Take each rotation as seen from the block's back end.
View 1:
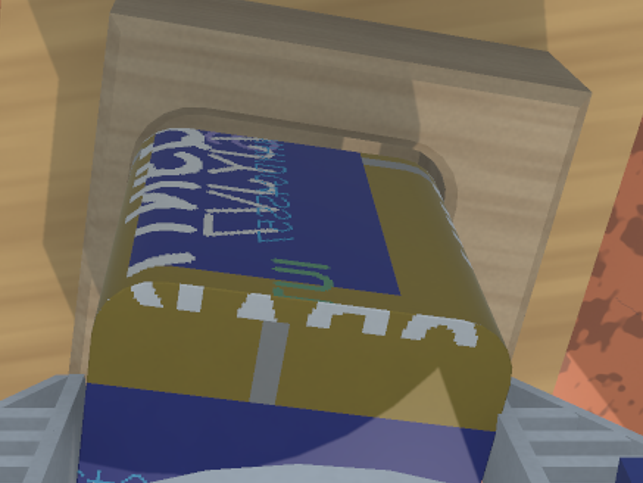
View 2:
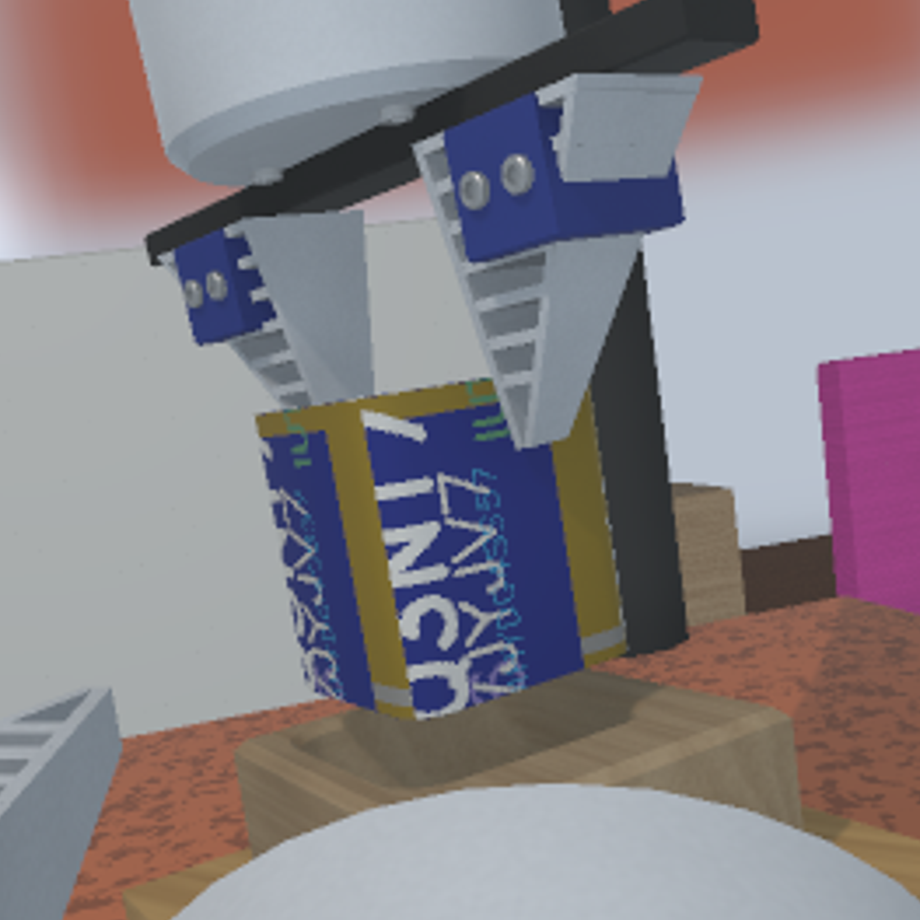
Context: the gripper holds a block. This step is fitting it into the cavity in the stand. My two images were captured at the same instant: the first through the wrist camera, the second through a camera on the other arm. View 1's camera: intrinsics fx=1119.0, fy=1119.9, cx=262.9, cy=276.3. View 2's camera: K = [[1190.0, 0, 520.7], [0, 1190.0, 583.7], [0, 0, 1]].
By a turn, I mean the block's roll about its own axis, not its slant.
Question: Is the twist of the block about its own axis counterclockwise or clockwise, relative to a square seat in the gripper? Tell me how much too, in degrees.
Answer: Clockwise, 9 degrees
